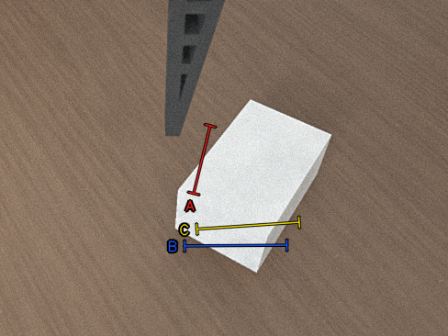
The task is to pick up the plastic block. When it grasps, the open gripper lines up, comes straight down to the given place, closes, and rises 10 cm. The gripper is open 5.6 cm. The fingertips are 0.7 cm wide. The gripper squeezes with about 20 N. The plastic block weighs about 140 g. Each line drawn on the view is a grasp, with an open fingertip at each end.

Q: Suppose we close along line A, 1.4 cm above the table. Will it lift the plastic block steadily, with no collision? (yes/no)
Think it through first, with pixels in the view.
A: Open fingertips: [193, 193] and [210, 125]
Way in: a finger hits the plastic block at [201, 174].
Answer: no
